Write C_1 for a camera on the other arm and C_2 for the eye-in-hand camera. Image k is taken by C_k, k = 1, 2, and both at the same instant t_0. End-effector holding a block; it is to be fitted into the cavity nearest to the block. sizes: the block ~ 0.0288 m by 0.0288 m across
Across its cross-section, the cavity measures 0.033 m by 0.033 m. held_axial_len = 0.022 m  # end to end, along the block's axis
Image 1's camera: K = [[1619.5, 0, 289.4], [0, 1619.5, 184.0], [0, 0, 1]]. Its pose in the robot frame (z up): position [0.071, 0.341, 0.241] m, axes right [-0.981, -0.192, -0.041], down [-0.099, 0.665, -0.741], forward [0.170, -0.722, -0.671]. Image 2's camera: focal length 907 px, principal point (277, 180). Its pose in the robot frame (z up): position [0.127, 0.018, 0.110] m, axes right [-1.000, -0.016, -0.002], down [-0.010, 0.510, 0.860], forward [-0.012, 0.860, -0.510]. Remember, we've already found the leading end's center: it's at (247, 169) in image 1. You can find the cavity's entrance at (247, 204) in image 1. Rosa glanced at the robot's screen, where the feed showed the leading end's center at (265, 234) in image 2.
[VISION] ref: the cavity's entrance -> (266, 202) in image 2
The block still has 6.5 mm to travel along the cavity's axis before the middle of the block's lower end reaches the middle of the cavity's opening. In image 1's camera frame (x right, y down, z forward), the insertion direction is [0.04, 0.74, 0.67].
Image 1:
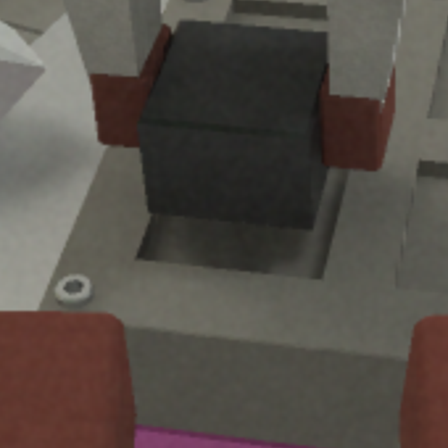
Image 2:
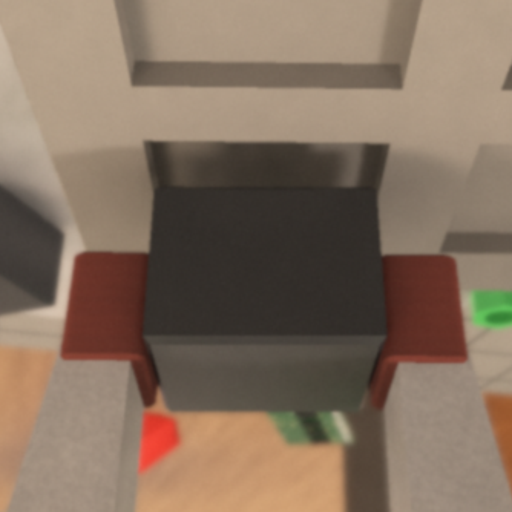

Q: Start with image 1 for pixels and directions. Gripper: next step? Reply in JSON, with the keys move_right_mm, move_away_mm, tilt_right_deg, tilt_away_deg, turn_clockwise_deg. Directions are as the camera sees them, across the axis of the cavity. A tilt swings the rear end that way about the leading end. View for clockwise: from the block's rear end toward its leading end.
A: {"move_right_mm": -0.5, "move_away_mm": -2.0, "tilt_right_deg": 0, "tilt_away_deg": 0, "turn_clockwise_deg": 0}

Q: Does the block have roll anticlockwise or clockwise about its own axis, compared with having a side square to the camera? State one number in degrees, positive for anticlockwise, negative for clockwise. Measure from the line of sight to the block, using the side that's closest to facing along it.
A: -15
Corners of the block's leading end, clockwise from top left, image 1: (191, 114), (336, 128), (308, 230), (154, 213)
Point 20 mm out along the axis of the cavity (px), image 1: (240, 118)
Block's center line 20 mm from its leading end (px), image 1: (241, 81)
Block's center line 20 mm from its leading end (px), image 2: (264, 369)
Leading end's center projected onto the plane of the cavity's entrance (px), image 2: (265, 195)
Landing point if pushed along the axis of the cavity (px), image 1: (249, 196)

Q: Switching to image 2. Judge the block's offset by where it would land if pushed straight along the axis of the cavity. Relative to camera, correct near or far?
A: Far

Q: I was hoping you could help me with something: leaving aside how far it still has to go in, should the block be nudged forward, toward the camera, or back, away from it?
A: back
